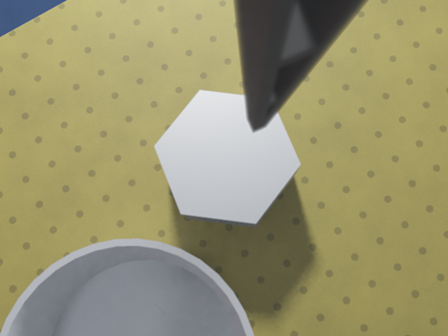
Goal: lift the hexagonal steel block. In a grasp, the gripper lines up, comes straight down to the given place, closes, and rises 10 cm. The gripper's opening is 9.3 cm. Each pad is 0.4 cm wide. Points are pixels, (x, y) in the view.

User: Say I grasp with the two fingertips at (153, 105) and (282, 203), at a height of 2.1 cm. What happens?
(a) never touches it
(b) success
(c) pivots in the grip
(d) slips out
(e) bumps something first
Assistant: b
